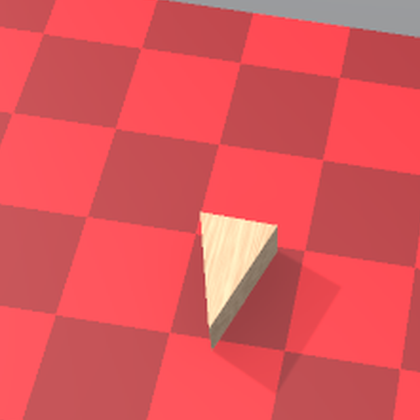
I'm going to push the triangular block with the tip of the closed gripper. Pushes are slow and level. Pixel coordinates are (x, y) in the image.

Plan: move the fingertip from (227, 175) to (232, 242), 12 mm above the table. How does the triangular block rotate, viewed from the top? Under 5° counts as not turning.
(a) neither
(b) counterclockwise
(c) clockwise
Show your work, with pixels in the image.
In the image, it goes mostly down.
The center of mass is at (230, 266).
The push's line passes through the center of mass.
Pushing down, through the center of mass, slides it with almost no turn.
Answer: a
